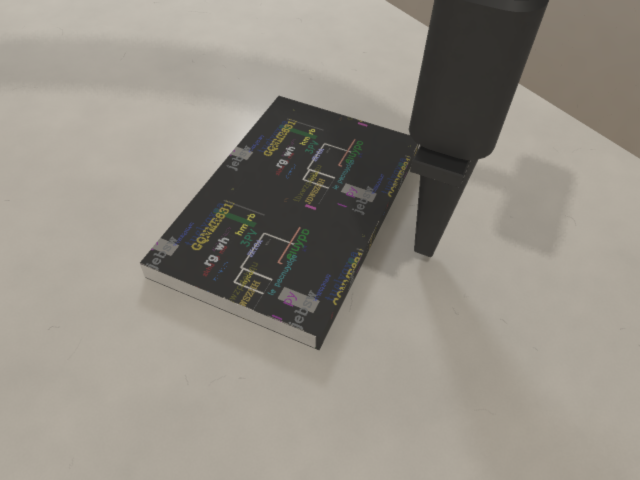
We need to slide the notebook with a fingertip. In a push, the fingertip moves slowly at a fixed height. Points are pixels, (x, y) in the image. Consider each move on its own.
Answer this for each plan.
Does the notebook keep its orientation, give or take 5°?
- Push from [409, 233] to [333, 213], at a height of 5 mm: Yes.
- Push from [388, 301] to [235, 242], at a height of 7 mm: No.
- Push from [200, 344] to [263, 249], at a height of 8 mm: Yes.
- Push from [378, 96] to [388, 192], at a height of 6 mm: No.
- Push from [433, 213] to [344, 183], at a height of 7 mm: No.
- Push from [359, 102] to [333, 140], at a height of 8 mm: Yes.
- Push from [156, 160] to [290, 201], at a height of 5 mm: Yes.
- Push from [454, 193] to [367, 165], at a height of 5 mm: No.
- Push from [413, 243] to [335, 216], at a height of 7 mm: Yes.
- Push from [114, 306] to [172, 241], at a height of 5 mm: No.
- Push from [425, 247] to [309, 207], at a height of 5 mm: Yes.
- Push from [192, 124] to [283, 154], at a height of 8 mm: No.
